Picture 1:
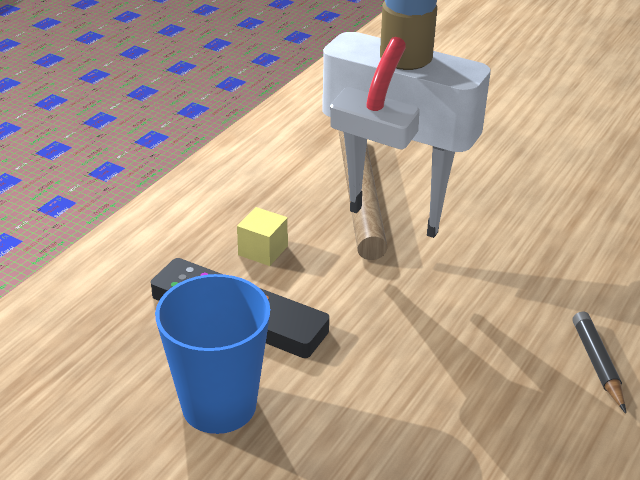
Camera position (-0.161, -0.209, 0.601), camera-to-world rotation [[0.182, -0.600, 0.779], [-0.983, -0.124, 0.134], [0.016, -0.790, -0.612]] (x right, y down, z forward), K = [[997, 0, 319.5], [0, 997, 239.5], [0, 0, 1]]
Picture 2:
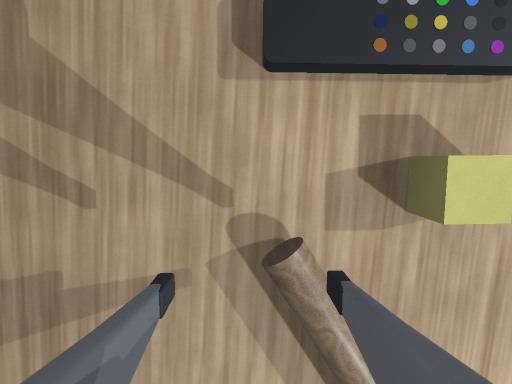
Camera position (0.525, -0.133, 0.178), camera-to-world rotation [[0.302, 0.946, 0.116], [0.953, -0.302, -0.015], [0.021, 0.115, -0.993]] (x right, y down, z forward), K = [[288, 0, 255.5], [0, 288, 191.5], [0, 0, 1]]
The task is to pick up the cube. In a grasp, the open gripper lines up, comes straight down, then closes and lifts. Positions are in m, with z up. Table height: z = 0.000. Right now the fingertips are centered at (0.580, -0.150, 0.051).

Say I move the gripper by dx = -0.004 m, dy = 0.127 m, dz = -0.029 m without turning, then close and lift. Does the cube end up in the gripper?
Yes
